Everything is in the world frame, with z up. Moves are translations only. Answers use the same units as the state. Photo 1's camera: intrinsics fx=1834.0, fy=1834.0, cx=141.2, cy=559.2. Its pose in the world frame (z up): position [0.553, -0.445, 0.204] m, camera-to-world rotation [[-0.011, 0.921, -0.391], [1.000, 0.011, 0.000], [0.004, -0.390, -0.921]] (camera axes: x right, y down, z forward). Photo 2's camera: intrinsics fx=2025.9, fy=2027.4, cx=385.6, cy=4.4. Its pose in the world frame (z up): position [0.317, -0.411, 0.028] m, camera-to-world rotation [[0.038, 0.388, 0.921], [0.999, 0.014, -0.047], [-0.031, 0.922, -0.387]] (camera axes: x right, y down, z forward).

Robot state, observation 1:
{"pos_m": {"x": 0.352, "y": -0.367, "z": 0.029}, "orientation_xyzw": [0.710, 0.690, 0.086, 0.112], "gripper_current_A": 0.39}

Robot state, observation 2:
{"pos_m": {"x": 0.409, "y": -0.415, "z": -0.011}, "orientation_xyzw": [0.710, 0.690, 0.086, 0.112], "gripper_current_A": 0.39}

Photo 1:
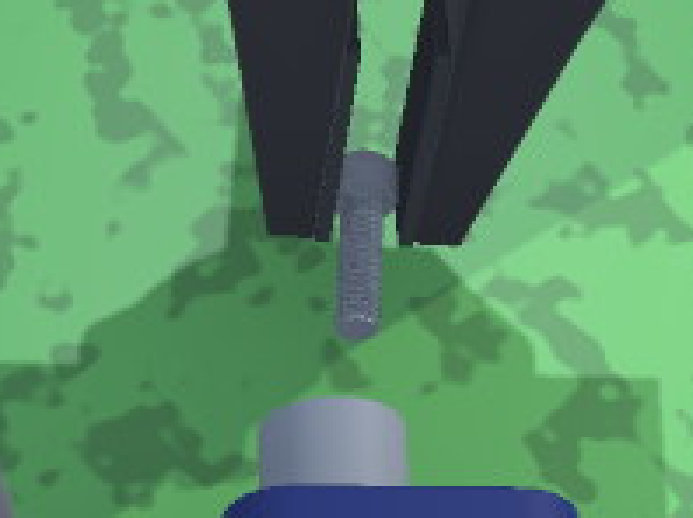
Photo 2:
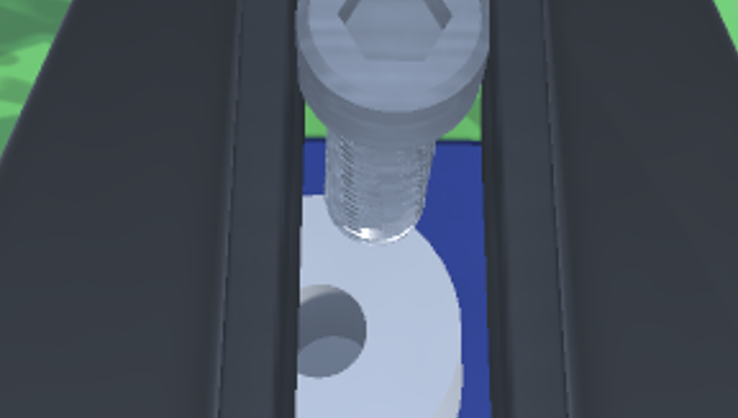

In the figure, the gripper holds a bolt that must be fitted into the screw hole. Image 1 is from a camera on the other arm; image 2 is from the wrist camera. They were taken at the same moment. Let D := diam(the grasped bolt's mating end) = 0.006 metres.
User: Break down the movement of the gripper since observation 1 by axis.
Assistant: {"x": 0.057, "y": -0.048, "z": -0.040}
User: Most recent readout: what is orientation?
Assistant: [0.710, 0.690, 0.086, 0.112]
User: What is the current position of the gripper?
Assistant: {"x": 0.409, "y": -0.415, "z": -0.011}
